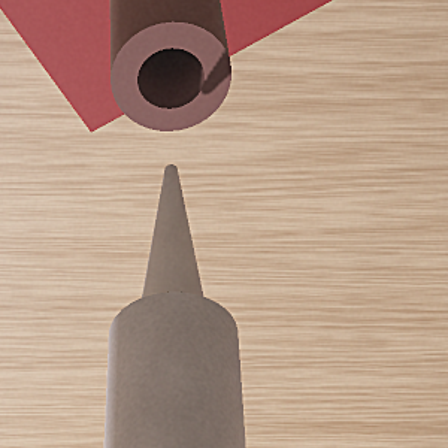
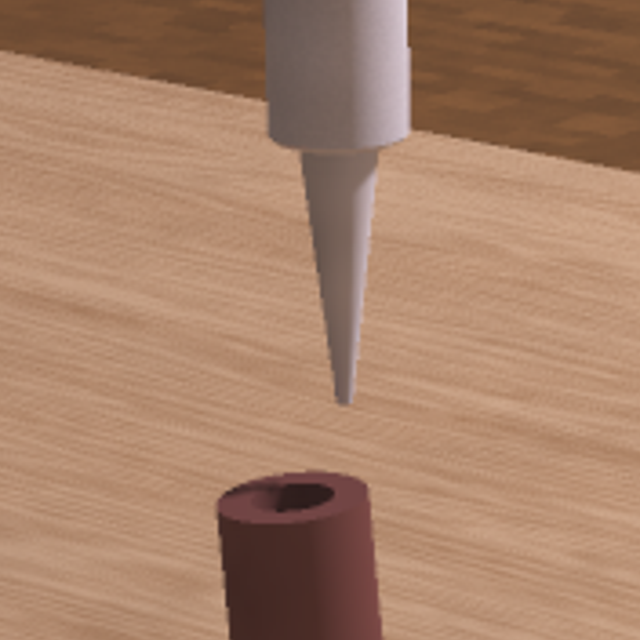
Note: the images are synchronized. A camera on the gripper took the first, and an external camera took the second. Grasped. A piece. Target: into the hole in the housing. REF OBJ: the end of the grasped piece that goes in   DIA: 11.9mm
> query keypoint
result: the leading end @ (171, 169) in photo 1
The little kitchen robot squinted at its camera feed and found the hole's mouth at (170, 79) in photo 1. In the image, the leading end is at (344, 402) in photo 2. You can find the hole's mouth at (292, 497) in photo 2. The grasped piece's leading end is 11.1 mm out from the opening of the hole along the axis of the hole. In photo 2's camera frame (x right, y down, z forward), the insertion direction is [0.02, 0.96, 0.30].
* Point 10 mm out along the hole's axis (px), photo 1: (173, 109)
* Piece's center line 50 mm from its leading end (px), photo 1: (173, 378)
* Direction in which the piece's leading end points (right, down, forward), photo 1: [0.05, -0.78, 0.62]
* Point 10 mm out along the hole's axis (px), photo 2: (286, 433)
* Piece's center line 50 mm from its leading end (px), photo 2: (337, 76)
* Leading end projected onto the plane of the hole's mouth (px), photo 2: (351, 473)
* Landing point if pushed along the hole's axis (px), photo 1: (168, 135)

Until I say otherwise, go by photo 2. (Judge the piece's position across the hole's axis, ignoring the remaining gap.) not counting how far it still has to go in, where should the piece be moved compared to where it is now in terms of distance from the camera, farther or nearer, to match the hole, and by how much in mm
nearer, 8 mm

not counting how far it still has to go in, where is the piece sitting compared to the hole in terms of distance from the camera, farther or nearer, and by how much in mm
farther, 8 mm

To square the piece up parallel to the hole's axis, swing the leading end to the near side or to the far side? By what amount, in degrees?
Far side, 0.8°

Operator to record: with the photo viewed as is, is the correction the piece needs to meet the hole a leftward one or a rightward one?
Leftward

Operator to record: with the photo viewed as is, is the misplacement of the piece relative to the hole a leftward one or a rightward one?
Rightward
